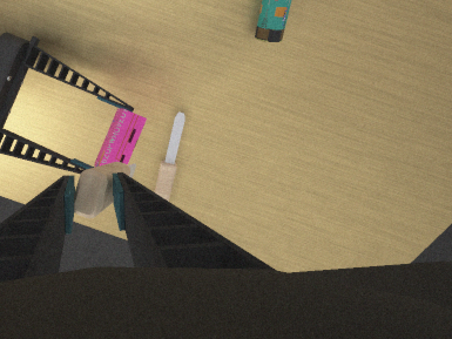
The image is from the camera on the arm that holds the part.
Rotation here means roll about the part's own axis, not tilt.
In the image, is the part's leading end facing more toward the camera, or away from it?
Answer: away

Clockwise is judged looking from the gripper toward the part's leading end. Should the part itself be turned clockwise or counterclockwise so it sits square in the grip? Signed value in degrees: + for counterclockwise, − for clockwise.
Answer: 20

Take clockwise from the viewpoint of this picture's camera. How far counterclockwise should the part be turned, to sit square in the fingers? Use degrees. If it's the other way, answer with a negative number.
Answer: 20

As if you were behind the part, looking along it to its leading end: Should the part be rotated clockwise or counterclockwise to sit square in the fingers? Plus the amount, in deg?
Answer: counterclockwise, 20°

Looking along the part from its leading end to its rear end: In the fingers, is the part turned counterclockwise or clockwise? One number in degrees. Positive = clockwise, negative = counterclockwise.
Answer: -20
